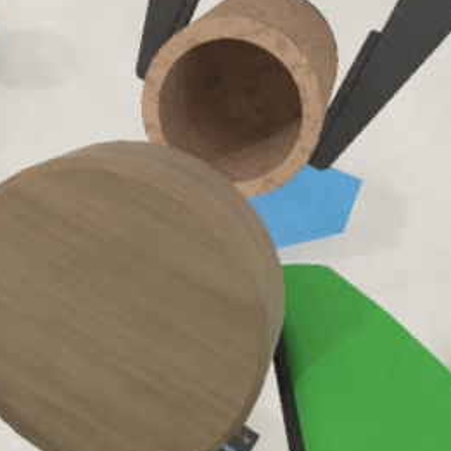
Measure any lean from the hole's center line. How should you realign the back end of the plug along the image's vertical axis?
Tilt it down
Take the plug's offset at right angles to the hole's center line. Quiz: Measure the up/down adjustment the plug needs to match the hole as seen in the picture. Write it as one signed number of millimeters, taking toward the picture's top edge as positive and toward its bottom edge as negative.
+10.6 mm
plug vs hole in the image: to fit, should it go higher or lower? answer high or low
high
